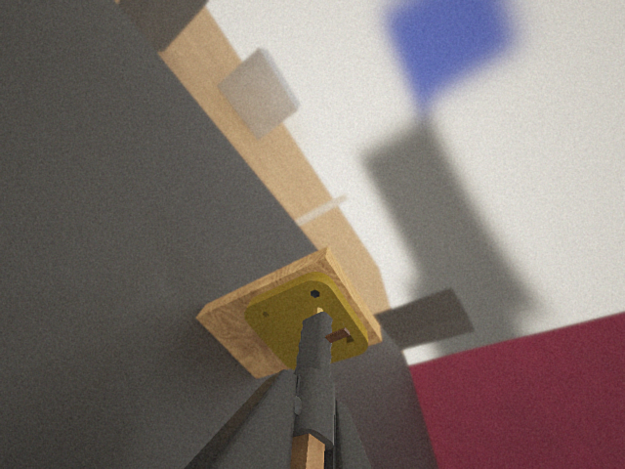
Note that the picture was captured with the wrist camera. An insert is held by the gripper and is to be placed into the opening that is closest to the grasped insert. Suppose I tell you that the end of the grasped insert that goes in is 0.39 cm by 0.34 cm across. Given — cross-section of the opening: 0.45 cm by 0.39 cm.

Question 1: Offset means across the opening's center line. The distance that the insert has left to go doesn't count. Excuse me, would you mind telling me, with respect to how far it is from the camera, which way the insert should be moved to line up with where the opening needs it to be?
Nearer the camera
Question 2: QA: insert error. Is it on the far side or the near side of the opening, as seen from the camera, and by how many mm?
Far side, 1.2 mm
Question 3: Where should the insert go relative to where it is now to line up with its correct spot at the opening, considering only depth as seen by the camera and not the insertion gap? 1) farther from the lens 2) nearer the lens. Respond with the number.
2
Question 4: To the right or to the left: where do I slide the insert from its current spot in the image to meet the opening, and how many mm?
To the left, 2.5 mm
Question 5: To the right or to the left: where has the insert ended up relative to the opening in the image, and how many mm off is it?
To the right, 2.5 mm
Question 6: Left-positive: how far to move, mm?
2.5 mm
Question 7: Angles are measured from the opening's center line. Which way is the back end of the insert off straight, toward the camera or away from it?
Away from the camera, by 3°.
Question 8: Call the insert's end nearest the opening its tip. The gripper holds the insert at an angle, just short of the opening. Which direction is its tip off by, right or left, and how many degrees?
Left, 3 degrees
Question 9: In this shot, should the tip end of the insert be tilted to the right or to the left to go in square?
It should be tilted to the right.
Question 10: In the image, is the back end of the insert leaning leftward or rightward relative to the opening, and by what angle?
Rightward, 3°
